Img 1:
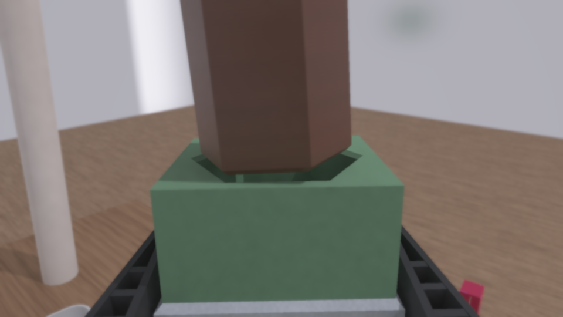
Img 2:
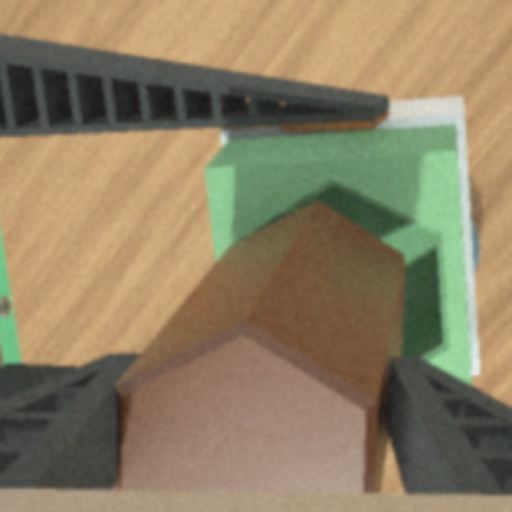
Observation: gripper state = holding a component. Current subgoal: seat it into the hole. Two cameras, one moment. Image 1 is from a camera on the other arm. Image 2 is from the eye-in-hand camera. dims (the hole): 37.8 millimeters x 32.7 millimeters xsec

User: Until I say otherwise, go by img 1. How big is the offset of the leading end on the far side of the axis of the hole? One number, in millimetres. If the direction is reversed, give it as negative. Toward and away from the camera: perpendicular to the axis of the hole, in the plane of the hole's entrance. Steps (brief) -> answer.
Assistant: Img 1: leading end at x=275, y=153, hole at x=277, y=156
Img 2: leading end at x=315, y=298, hole at x=341, y=296
Let g be the gap along the axis, d the offset away from img 1's camera, and s the offset to the right in img 1
s ≈ -0.4 mm
In img 1 it looks 0.7 mm out along the axis: 0.96 g + 0.27 d = 0.7
In img 2 it looks -4.0 mm across the axis (right is positive): 0.95 d + 0.32 s = -4.0
Solving: g = 1.9 mm, d = -4.1 mm
So: -4.1
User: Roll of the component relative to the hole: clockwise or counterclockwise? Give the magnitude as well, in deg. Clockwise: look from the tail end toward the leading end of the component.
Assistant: clockwise, 6°
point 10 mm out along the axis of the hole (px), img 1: x=276, y=114
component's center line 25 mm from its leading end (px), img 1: x=265, y=35
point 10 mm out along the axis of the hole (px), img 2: x=336, y=315
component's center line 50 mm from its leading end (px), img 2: x=274, y=394
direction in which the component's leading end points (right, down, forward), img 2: [0.12, -0.21, 0.97]
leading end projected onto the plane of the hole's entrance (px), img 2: x=316, y=295
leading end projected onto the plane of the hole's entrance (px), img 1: x=275, y=161
